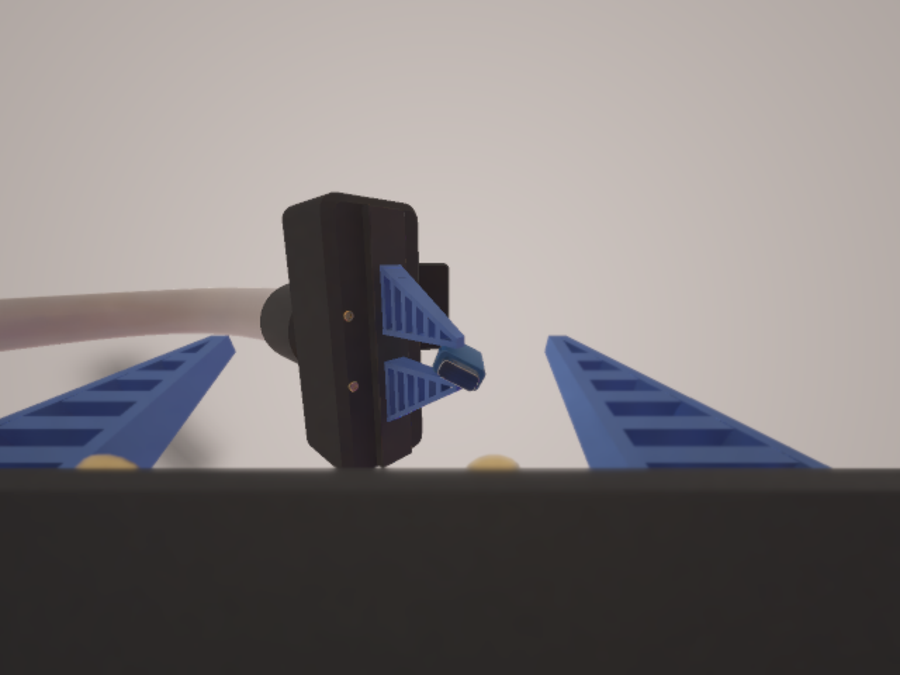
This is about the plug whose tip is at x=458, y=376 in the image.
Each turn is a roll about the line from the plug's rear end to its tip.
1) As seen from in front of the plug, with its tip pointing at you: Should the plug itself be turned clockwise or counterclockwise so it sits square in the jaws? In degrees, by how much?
counterclockwise, 27.3 degrees
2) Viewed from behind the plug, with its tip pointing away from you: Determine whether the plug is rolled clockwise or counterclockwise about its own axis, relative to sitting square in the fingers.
counterclockwise
